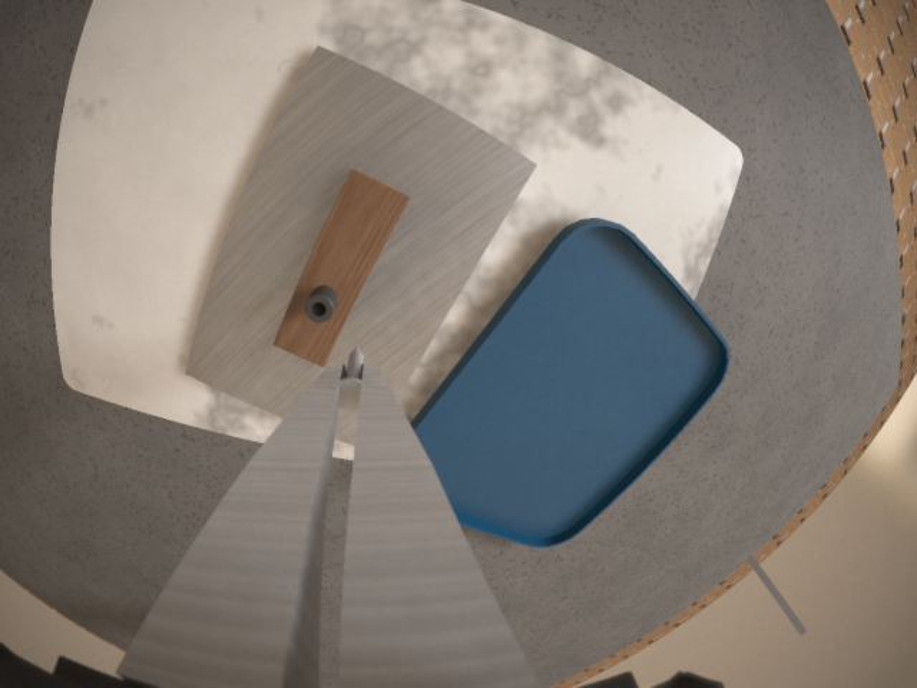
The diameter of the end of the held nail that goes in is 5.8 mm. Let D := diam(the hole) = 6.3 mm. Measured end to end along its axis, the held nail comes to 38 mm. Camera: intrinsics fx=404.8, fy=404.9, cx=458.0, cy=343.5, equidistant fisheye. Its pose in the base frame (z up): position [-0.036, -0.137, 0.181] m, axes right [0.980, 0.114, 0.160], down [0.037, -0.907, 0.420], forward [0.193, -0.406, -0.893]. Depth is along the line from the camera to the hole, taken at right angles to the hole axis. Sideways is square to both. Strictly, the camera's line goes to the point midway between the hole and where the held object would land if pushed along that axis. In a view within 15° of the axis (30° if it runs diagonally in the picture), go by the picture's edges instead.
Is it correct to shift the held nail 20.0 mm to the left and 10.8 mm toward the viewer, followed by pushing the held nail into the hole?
Yes. It's already straight, so go ahead.
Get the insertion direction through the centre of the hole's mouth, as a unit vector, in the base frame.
[0.00, 0.00, -1.00]
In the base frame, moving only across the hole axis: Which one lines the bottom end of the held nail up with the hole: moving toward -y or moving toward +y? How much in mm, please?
+y, 15.7 mm
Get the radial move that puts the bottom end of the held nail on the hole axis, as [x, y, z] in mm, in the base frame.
[-16.6, 15.7, 0.0]
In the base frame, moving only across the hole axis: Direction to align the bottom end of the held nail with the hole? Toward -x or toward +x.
-x
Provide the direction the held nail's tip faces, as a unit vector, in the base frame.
[0.00, 0.00, -1.00]
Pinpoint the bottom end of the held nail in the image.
[357, 347]
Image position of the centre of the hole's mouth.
[319, 309]
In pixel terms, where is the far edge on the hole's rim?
[317, 316]
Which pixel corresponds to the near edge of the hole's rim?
[320, 302]
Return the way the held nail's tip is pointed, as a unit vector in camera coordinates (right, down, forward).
[-0.16, -0.42, 0.89]
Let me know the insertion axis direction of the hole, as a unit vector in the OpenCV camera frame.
[-0.16, -0.42, 0.89]
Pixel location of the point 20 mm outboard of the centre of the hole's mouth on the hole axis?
[310, 328]
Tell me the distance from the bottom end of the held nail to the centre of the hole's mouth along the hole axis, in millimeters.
2.1 mm
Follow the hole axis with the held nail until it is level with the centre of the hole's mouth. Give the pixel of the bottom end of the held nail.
[357, 345]
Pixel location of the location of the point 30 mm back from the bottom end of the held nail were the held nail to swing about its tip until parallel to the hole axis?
[352, 383]
